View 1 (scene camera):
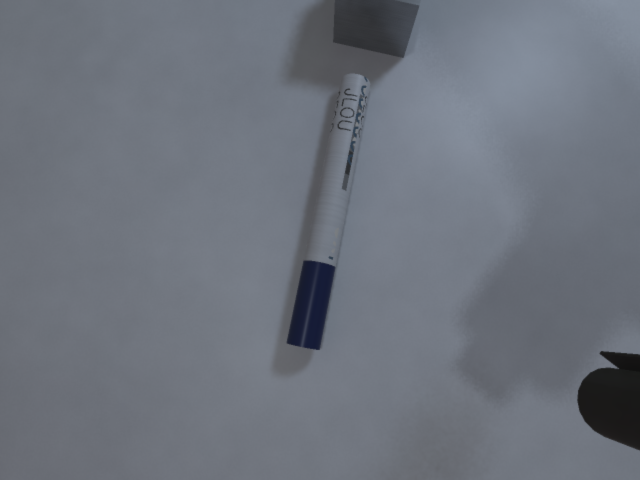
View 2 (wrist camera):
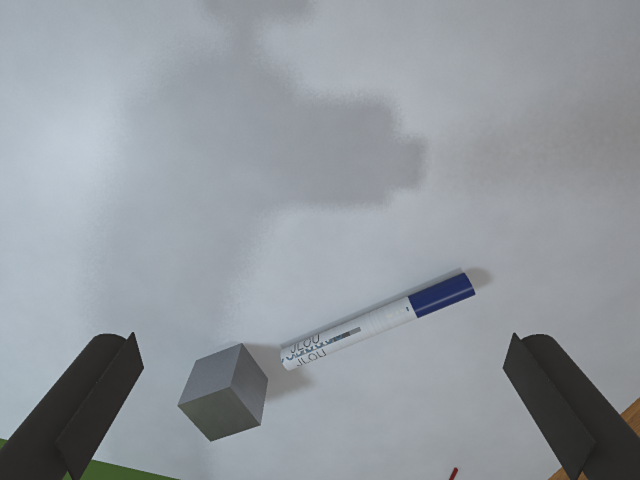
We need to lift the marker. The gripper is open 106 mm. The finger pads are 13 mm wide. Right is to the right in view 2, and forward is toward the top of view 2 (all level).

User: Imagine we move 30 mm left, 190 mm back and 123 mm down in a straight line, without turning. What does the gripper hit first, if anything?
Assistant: The steel cube
